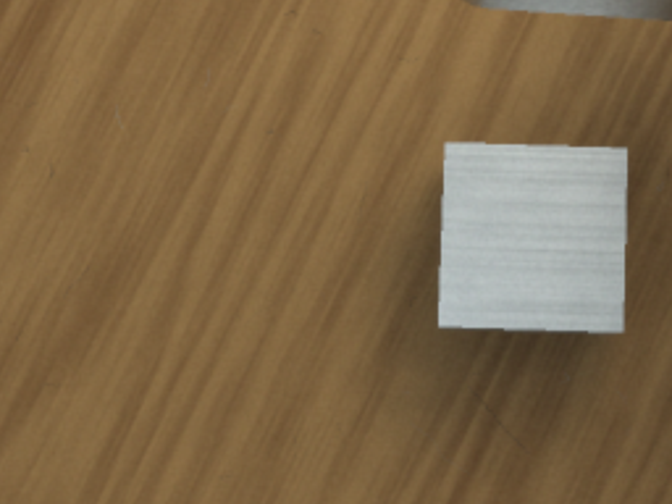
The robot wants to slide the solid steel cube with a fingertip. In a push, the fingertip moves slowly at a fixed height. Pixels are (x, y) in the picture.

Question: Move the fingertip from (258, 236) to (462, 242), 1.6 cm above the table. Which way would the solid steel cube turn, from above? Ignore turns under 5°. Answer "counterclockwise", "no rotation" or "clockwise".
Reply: no rotation
